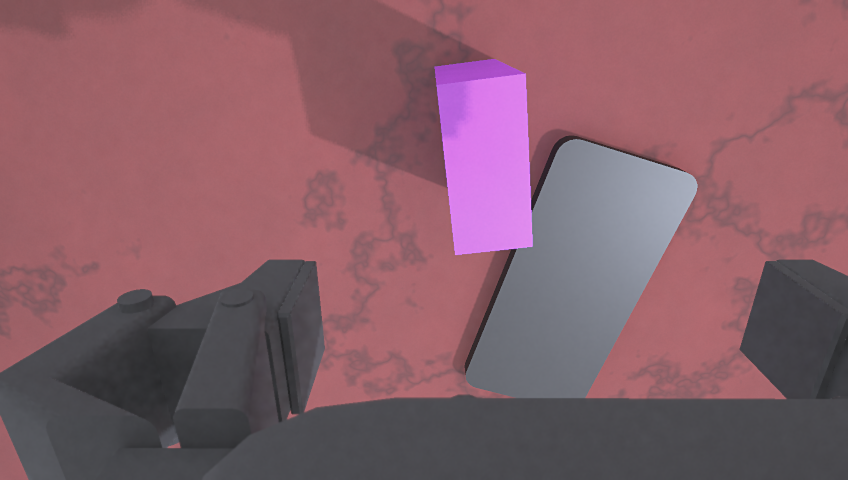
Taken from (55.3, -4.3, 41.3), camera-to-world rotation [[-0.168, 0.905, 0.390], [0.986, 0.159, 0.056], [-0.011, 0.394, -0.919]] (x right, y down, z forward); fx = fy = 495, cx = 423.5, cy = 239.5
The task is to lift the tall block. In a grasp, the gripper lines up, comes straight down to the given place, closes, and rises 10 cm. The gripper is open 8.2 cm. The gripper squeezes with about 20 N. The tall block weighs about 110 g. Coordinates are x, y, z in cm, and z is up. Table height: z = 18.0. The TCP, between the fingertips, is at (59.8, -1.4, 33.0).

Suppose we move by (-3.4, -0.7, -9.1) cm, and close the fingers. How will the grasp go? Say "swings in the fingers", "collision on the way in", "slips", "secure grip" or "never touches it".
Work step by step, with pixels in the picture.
Open fingertips: (364, 75) and (611, 74)
Their height above the table: 6.0 cm
Way in: clear.
The fingers overlap it by 1.8 cm from their tips.
Width at the pads: 2.7 cm
Once gripped, the pads press on it head-on.
Weight: about 110 g
Center of mass: (477, 145), 2.6 cm horizontally from the middle of where it's gripped
The pads can hold that.
Answer: secure grip

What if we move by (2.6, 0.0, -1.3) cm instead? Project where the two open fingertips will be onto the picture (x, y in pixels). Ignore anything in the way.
(322, 370) and (671, 371)

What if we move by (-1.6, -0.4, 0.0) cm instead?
(304, 227) and (764, 227)
